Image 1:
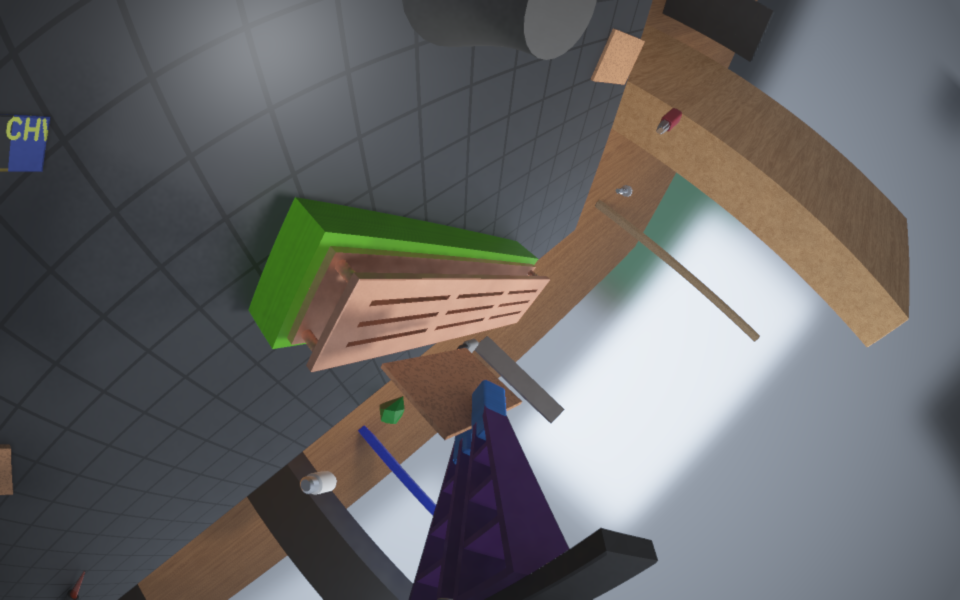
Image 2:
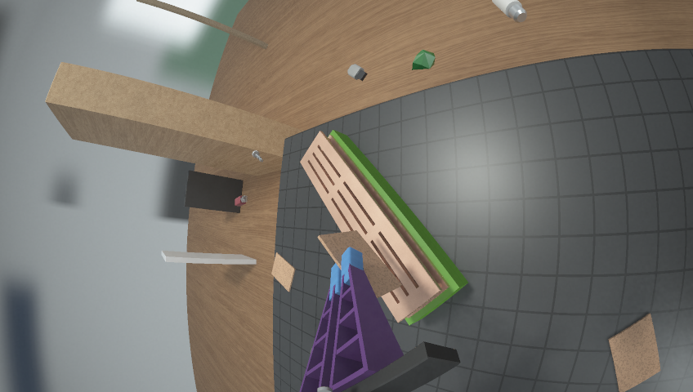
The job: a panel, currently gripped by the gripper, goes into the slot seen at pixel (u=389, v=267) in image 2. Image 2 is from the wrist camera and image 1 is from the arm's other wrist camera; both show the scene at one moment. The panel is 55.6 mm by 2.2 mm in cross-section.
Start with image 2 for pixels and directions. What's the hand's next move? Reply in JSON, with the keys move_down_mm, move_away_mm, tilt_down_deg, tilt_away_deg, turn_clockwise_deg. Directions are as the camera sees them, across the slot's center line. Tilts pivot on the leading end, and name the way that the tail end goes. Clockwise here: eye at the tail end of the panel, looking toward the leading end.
{"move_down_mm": 8.5, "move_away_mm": 3.1, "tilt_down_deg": -7, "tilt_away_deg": 0, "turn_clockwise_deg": 3}

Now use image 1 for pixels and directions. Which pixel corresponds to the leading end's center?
(427, 356)

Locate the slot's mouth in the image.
(402, 318)

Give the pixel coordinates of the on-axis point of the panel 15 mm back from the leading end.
(449, 379)

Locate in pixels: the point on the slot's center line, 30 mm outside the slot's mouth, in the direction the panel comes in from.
(448, 366)

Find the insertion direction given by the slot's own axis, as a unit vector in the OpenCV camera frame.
[-0.69, -0.64, 0.33]

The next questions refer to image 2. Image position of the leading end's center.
(377, 257)

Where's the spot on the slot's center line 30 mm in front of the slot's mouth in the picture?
(365, 270)

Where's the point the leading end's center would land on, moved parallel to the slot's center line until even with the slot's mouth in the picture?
(391, 256)

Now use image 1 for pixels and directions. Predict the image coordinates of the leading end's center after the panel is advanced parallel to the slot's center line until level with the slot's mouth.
(402, 329)
